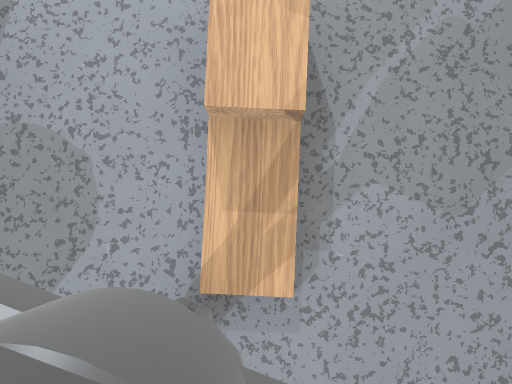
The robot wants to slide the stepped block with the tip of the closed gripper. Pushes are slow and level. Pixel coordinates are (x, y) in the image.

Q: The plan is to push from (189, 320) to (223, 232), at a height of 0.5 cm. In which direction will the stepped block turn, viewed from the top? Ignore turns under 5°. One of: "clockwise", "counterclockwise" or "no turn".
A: no turn
